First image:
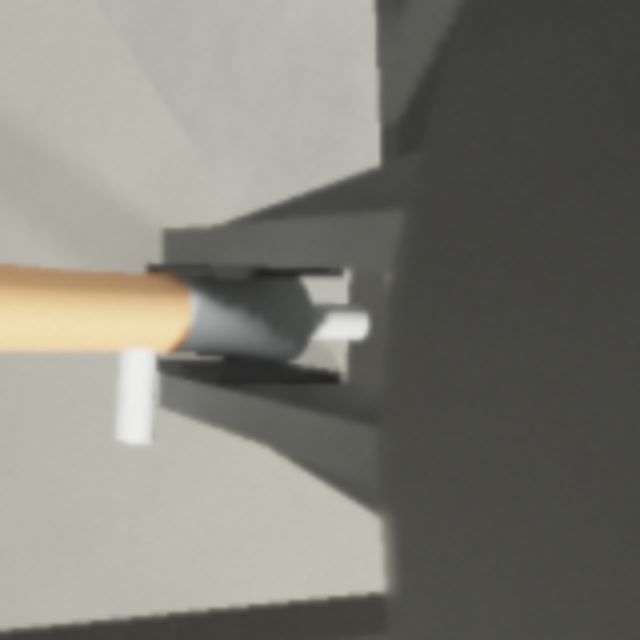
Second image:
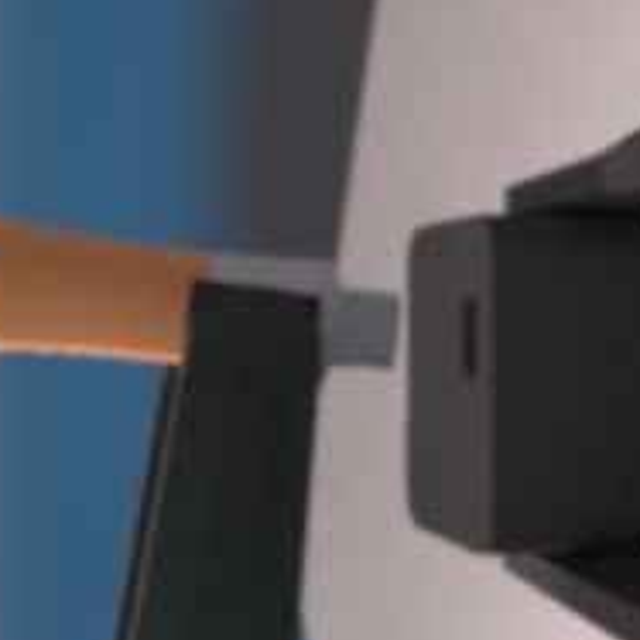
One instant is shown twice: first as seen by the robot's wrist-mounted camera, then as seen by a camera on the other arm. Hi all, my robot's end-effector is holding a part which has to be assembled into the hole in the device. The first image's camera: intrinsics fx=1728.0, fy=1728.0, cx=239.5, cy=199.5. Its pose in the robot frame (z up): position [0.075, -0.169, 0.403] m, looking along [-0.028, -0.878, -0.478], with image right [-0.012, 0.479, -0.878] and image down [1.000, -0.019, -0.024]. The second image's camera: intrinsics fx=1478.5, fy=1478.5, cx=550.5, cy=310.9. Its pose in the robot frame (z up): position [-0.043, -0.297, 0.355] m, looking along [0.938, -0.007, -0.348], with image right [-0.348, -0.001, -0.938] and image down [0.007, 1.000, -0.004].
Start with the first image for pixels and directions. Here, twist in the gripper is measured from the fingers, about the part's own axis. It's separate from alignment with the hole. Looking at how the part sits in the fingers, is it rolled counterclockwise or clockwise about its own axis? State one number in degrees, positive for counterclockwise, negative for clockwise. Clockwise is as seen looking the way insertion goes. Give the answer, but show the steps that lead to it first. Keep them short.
Across its tip, its midline runs from (350, 337) to (352, 304)
Square in the fingers, that would run from (350, 337) to (352, 304)
So it's rolled about 0°
So: 0

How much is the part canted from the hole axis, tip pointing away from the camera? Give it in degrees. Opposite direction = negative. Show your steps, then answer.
If it were straight, the part would be seen about 58° from end-on
It's seen about 65° from end-on
Its tail end leans 65 - 58 = 7° away from the camera, so its tip points towards the camera
So: -7

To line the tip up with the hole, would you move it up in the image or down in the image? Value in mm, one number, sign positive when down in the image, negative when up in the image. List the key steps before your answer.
Tip at (351, 320), hole at (408, 285)
Gap along the axis ≈ 5.8 mm
Pushed straight in, it lands at (407, 321)
Its miss has a component of 36.5 px down in the image
Scale that way ≈ 11.41 px/mm
Offset = 36.5 / 11.41 = 3.2 mm
So: -3.2

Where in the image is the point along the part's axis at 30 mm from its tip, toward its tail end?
(11, 307)

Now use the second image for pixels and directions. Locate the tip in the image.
(394, 333)

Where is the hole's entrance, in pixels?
(469, 334)

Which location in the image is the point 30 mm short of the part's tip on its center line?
(28, 287)

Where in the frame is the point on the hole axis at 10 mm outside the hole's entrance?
(355, 334)

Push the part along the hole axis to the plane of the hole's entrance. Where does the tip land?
(458, 333)
